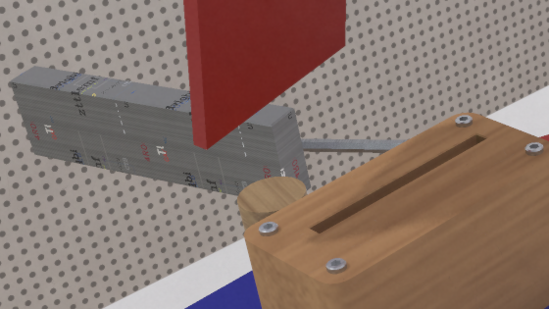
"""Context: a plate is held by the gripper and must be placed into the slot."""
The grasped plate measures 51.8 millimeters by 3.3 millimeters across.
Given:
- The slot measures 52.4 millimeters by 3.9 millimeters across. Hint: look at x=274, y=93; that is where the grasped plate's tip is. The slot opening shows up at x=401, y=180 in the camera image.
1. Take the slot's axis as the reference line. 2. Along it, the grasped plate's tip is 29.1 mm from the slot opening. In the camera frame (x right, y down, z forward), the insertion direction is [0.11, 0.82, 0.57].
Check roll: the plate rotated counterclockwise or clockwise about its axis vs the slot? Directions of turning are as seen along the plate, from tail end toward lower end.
counterclockwise

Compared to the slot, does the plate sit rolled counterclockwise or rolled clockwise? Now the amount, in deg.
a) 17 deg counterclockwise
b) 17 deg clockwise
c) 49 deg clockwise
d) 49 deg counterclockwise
a

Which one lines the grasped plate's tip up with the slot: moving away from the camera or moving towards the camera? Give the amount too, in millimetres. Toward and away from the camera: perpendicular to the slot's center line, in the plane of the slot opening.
3 mm away

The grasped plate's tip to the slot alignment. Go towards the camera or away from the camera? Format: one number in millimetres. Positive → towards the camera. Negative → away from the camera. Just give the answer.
-3

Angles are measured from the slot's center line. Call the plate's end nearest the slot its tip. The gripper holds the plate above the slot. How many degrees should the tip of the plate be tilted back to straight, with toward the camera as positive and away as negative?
+7°

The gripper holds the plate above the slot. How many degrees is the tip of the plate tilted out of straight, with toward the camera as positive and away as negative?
-7°

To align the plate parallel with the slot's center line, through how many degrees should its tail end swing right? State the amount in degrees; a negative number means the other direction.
-10

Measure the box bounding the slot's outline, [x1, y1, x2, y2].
[308, 133, 486, 232]

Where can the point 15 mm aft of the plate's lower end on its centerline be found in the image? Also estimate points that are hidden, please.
x=272, y=32

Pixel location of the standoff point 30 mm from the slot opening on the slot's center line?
x=382, y=64

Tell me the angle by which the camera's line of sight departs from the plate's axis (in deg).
58

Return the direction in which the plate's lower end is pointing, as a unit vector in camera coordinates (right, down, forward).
[-0.08, 0.77, 0.64]

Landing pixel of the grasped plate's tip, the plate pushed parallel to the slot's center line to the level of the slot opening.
x=298, y=206

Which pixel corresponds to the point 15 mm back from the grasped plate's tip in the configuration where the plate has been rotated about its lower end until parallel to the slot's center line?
x=260, y=29
